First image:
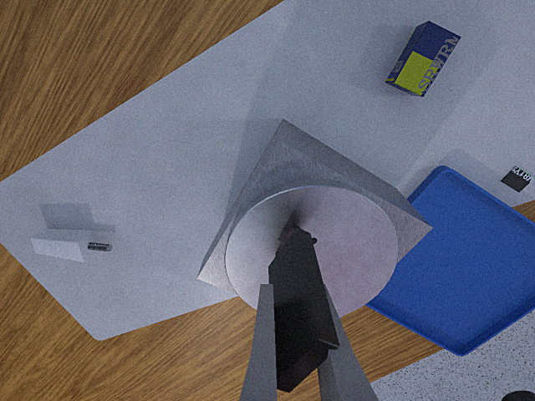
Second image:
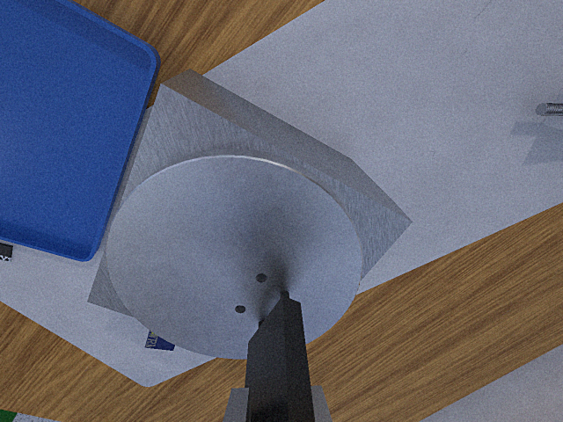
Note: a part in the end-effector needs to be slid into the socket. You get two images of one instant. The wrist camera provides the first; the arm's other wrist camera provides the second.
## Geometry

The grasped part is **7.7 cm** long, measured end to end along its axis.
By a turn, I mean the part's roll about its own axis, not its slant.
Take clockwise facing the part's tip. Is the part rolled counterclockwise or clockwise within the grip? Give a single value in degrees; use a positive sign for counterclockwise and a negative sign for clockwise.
+29
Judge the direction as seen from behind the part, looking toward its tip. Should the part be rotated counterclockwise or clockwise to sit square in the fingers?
counterclockwise
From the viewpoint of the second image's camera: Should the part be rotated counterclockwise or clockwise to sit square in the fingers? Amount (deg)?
counterclockwise, 29°
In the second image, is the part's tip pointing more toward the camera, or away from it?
away
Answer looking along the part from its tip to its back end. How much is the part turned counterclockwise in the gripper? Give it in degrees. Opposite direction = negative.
+29
